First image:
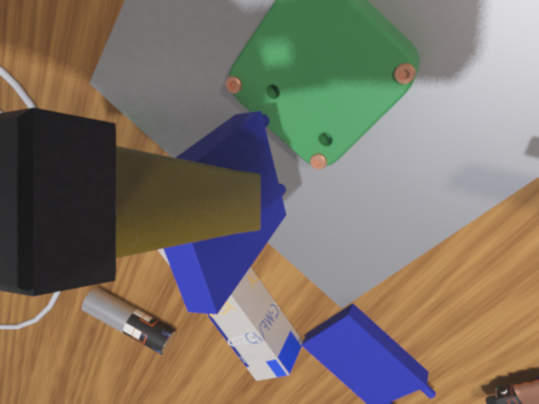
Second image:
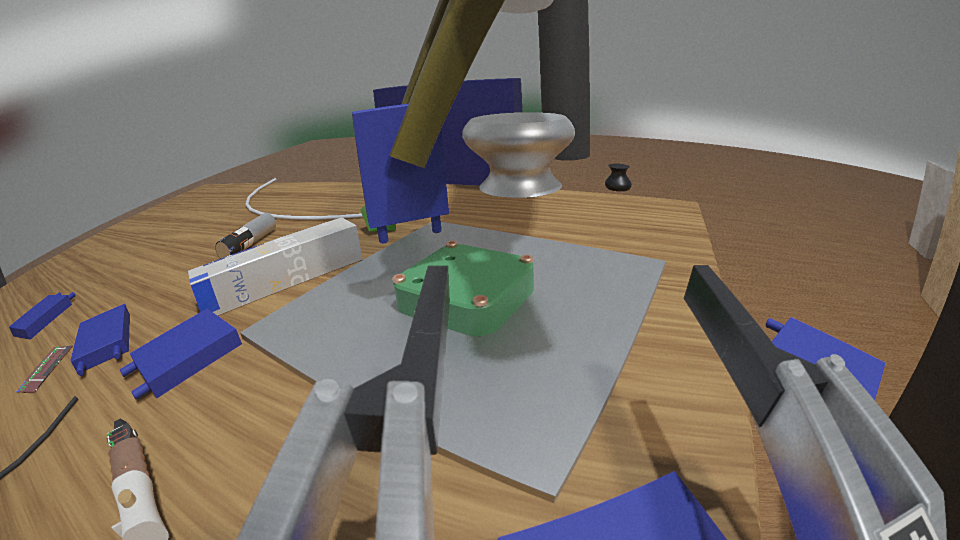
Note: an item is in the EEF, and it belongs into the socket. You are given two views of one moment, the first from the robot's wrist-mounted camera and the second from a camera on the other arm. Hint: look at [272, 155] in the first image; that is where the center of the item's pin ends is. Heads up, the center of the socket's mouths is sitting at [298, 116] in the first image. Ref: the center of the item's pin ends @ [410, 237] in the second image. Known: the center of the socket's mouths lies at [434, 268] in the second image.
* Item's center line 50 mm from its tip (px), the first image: [210, 220]
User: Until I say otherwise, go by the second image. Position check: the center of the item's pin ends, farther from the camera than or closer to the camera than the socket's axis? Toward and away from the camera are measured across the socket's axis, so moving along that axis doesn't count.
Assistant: Farther
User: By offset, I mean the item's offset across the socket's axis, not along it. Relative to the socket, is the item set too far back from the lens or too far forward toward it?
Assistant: Too far back from the lens, 5.2 mm.
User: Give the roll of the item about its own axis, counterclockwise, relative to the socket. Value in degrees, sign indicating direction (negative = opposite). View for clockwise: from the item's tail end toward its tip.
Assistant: -39
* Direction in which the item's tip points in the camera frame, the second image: [0.07, 0.90, 0.44]
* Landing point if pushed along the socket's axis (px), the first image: [287, 139]
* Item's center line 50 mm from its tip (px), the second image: [398, 141]
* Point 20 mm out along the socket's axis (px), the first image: [281, 133]
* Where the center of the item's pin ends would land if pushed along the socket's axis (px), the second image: [415, 266]
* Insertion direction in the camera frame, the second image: [0.07, 0.90, 0.44]
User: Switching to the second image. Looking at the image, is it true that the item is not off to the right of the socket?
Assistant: Yes
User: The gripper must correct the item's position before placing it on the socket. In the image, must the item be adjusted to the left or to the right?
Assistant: To the right
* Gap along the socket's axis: 17.2 mm
